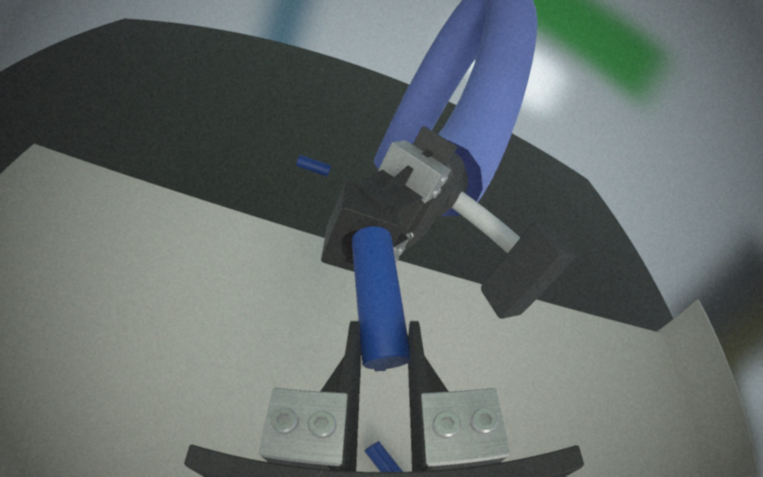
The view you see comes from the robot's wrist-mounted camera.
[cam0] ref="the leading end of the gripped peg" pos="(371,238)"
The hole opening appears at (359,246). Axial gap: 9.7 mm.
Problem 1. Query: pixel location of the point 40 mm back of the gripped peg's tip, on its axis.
(384,340)

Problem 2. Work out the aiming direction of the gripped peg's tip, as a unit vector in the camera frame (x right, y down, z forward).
[-0.11, -0.78, 0.61]

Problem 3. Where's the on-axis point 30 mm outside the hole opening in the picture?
(358,300)

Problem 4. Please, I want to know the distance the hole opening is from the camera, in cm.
13.1 cm

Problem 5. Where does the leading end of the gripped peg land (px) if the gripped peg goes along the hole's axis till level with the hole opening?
(371,223)

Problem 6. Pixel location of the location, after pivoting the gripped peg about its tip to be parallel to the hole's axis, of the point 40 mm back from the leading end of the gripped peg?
(373,326)

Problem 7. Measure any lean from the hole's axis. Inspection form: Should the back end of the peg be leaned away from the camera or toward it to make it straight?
The back end should be leaned 13.8° toward the camera.

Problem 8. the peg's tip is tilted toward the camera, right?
yes

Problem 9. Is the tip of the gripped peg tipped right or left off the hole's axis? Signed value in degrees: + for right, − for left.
-5.2

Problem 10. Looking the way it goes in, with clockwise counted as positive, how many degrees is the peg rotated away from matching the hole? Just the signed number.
-12.2

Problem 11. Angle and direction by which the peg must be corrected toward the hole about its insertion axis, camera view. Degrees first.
12.2° clockwise

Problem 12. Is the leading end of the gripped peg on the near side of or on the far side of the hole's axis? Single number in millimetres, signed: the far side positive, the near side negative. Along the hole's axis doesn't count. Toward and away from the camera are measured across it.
-11.5

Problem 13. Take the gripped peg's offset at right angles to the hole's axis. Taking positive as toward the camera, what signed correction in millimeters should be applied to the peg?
-11.5 mm

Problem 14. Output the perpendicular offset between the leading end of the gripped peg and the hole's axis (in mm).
12.5 mm
